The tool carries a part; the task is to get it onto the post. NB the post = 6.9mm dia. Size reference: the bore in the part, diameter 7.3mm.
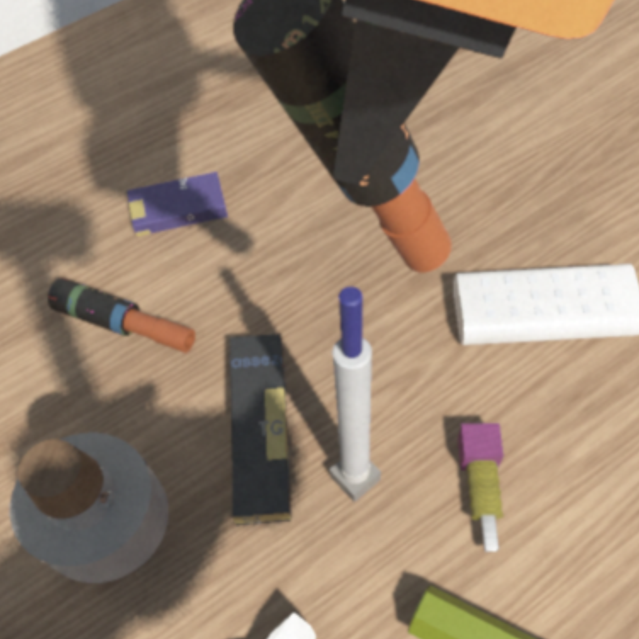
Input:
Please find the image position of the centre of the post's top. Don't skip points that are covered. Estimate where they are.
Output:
(350, 294)

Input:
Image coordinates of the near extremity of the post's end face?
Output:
(349, 302)

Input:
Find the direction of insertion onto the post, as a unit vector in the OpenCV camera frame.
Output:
[0.02, 0.43, 0.90]

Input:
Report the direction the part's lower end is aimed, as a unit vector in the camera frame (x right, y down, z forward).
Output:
[0.39, 0.29, 0.87]

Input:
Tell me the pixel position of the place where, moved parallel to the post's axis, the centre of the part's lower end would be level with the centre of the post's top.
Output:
(420, 304)

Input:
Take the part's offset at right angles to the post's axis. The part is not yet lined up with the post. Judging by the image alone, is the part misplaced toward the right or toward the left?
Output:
Toward the right

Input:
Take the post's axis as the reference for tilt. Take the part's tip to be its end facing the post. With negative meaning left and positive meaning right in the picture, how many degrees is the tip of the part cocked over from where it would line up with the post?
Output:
22°

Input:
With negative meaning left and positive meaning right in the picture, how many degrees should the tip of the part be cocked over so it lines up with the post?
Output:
-22°

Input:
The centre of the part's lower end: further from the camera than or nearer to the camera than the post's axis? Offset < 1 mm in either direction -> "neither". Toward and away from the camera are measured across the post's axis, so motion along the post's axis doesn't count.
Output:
Nearer

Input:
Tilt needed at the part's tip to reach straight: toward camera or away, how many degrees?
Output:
Toward, 8°

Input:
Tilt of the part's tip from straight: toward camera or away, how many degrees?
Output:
Away, 8°

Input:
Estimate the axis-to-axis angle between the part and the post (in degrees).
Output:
23°
